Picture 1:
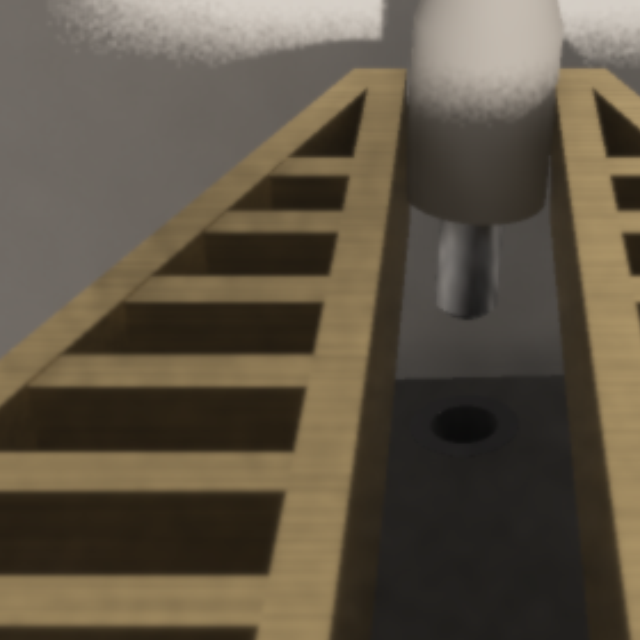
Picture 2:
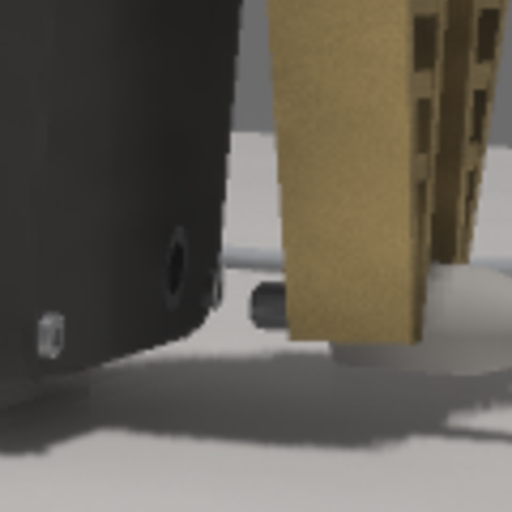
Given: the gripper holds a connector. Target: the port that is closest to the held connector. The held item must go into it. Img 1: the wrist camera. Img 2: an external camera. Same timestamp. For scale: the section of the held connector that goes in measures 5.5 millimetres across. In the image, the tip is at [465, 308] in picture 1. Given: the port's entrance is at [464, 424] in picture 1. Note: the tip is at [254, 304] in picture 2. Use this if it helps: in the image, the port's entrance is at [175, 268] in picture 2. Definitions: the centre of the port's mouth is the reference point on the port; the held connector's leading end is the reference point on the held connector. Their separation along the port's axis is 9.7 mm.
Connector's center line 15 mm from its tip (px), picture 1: [478, 150]
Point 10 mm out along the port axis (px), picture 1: [460, 324]
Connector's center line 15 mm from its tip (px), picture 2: [381, 313]
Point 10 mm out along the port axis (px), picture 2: [260, 274]
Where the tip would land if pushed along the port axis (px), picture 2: [172, 298]
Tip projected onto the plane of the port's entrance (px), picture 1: [468, 403]
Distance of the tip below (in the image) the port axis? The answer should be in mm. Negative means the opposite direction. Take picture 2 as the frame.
3.4
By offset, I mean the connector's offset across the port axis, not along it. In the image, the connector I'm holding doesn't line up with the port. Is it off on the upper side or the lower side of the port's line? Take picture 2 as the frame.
lower
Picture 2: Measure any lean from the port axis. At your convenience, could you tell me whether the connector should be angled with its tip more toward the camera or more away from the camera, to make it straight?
Toward
